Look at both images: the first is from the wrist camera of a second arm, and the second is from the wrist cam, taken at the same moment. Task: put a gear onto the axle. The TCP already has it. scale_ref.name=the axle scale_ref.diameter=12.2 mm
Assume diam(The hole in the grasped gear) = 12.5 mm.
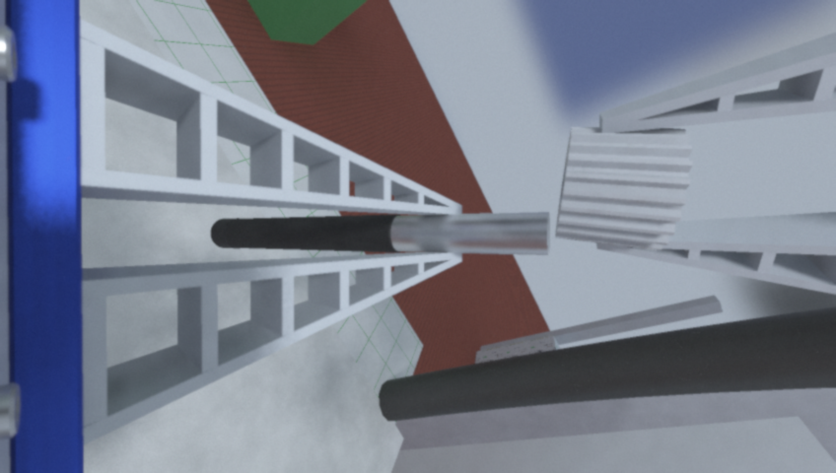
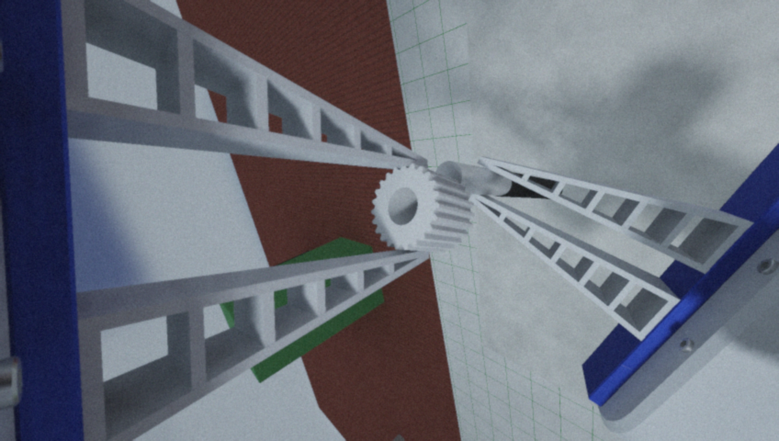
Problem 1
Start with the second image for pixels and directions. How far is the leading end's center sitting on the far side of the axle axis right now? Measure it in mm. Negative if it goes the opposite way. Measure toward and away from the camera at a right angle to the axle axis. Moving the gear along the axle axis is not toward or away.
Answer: 0.0
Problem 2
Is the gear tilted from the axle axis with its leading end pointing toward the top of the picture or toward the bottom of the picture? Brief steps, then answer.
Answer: Leading end at (440, 214)
20 mm back along its center line: (407, 207)
If it were straight, that would be at (406, 216)
The difference has a component of 8.8 px toward the top of the picture
At about 3.03 px/mm, that's 8.8 / 3.03 = 2.9 mm
Its tail end leans asin(2.9 / 20) = 8° that way, so its leading end points toward the bottom of the picture
So: Down
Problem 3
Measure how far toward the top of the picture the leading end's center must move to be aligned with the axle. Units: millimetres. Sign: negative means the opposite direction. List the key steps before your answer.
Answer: Leading end at (440, 214), axle at (447, 177)
Gap along the axis ≈ 3.8 mm
Pushed straight on, it lands at (445, 214)
Its miss has a component of 37.6 px toward the bottom of the picture
Scale that way ≈ 2.62 px/mm
Offset = 37.6 / 2.62 = 14.4 mm
So: 14.4
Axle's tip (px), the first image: (548, 233)
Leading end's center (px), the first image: (562, 184)
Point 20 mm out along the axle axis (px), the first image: (632, 233)
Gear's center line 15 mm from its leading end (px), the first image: (629, 188)
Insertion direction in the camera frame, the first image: [-0.91, 0.00, 0.42]
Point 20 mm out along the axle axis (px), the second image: (415, 173)
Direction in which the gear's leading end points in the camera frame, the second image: [0.67, 0.11, 0.74]
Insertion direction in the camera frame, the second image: [0.67, -0.04, 0.74]
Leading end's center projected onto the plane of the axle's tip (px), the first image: (547, 184)
